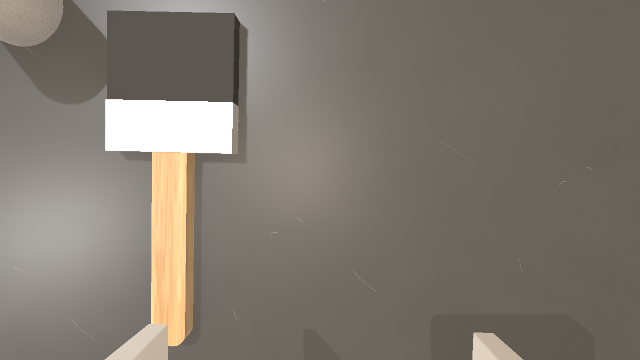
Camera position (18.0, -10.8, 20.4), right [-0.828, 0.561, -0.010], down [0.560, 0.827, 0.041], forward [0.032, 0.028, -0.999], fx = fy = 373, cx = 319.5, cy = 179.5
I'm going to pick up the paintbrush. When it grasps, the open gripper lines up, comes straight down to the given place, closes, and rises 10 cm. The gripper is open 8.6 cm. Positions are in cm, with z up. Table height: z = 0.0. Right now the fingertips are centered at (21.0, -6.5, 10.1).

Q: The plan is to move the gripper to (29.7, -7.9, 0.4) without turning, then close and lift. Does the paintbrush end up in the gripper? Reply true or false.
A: true

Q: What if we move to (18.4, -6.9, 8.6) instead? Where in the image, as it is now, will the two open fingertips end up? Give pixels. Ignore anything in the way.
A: (248, 270) and (517, 277)

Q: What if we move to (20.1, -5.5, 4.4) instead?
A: (253, 291) and (451, 296)

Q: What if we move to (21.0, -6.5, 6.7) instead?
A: (205, 304) and (436, 310)

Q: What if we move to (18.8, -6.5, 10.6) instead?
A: (229, 312) and (553, 321)

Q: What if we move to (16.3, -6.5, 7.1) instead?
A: (310, 236) and (551, 242)

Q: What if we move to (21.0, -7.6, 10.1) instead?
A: (144, 316) and (450, 324)
